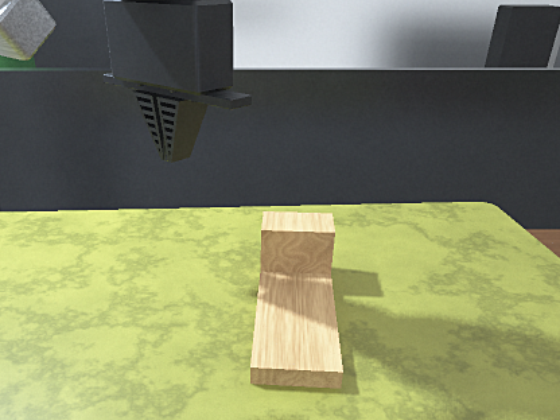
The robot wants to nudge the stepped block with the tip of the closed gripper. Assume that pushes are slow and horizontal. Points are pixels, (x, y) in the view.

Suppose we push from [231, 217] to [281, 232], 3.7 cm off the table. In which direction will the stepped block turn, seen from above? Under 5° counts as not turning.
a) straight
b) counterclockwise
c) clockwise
c
